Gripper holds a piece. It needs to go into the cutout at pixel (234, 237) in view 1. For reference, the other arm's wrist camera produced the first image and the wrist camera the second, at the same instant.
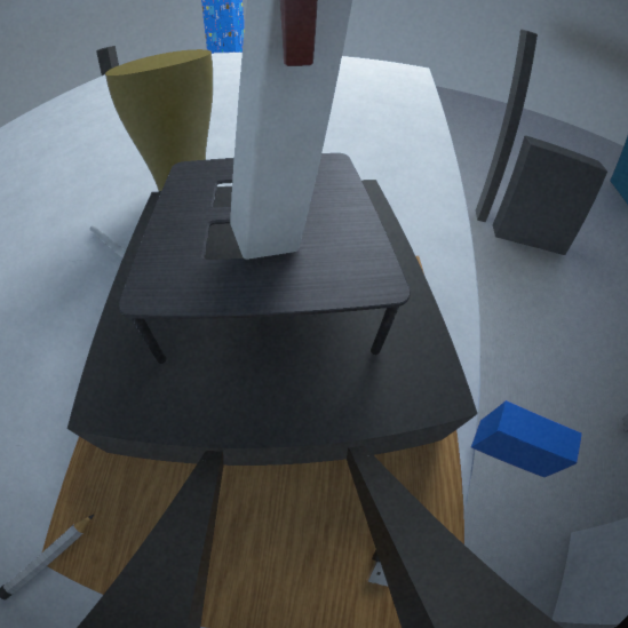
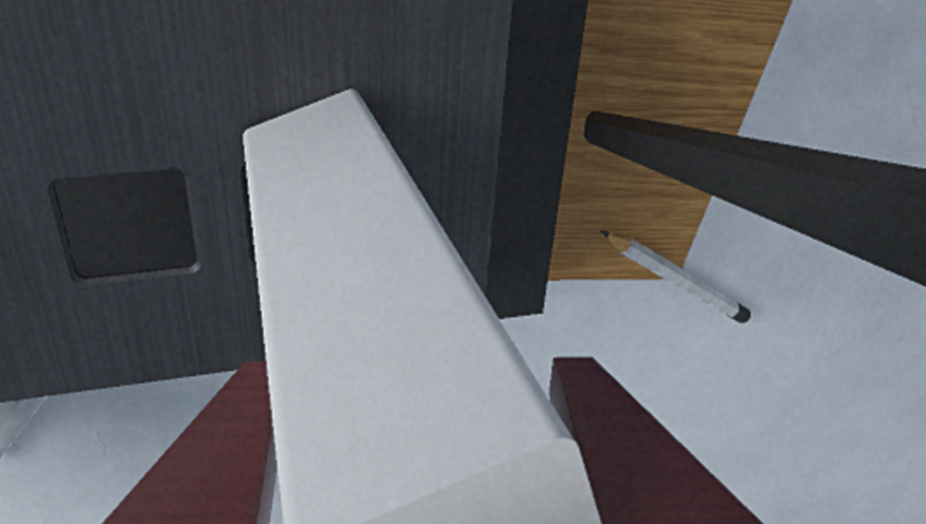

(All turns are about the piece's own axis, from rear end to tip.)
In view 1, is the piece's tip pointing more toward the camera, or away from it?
away
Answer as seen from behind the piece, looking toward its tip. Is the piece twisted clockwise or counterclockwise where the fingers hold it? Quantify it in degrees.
counterclockwise, 18°
